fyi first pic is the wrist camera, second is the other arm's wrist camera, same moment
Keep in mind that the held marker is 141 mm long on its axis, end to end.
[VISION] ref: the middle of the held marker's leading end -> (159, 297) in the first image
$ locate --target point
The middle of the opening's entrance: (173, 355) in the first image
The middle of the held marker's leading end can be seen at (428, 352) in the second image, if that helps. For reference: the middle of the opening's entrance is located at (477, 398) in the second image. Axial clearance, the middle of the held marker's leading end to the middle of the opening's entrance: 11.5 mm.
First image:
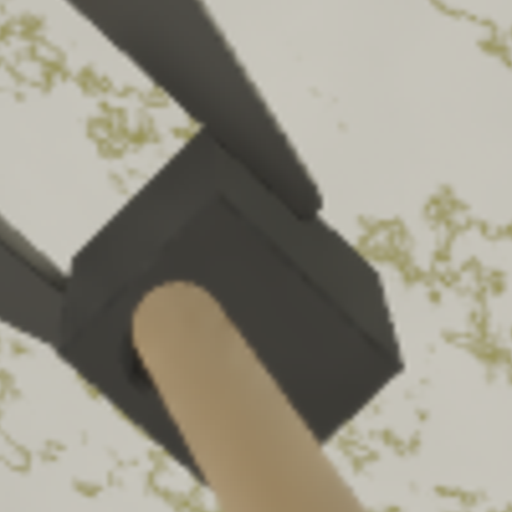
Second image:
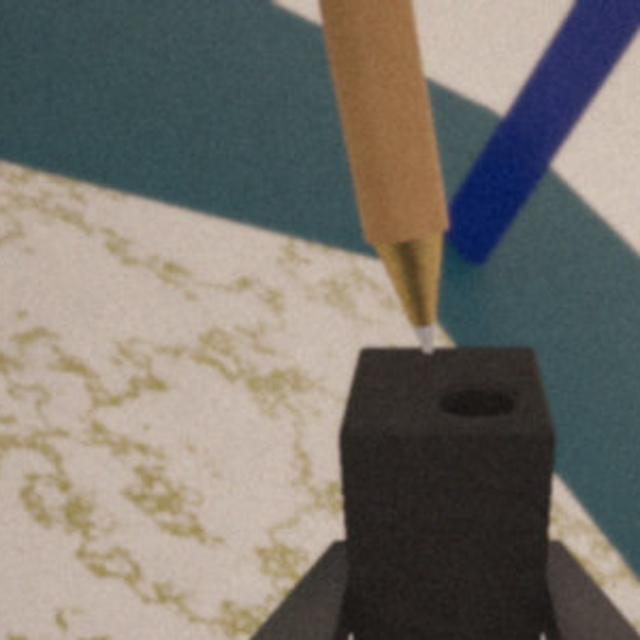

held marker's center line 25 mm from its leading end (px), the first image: (187, 342)
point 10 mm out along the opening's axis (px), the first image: (172, 378)
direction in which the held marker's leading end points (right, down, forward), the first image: [-0.25, -0.34, 0.91]
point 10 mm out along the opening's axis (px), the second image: (478, 340)
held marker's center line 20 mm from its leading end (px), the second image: (403, 213)
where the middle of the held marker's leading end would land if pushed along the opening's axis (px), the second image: (429, 423)
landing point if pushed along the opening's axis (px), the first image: (160, 272)
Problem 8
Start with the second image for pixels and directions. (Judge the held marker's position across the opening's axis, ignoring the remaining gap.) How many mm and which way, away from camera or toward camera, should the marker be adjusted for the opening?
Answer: 9.7 mm away from the camera.
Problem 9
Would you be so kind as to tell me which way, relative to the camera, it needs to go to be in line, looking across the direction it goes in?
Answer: Away from the camera
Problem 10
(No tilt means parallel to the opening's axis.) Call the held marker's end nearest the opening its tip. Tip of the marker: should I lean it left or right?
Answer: Left.
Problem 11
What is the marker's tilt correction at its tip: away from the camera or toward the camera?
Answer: The tip needs 3° away from the camera.
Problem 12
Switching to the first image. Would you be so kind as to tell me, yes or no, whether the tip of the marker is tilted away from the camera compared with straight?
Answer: Yes
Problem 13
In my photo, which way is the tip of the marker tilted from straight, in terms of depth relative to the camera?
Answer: Away from the camera
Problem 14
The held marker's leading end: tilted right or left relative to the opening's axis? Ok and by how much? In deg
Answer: 9 deg left
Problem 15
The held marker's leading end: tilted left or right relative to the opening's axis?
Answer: left
